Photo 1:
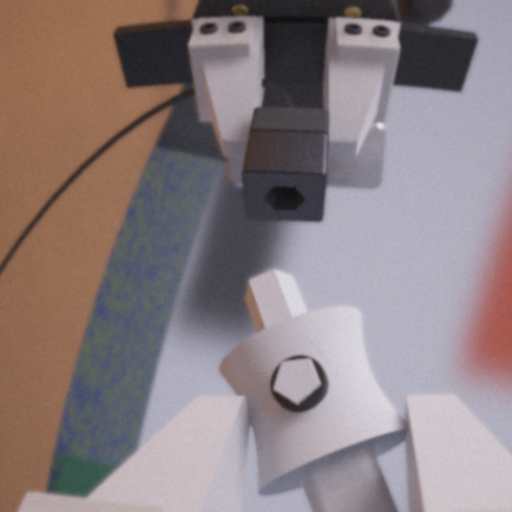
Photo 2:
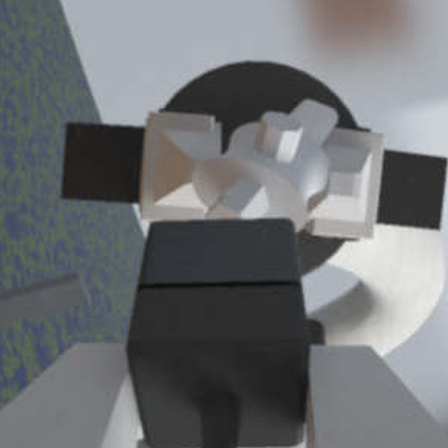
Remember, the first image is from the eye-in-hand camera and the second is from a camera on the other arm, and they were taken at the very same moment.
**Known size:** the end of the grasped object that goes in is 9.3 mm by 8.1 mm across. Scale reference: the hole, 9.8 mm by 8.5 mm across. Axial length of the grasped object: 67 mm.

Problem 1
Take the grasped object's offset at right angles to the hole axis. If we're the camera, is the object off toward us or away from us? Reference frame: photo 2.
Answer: away from us
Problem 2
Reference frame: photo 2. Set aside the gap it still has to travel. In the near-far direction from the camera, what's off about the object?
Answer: It's too far from the camera.
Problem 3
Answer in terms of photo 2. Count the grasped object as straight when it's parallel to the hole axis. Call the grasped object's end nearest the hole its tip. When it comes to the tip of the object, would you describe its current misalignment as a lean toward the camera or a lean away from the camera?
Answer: Toward
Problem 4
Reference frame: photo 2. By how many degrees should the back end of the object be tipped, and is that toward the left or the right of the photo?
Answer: 21°, toward the left.
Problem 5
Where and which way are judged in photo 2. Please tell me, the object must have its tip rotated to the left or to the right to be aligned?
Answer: To the right.
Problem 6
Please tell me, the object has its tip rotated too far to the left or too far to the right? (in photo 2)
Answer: Too far to the left.
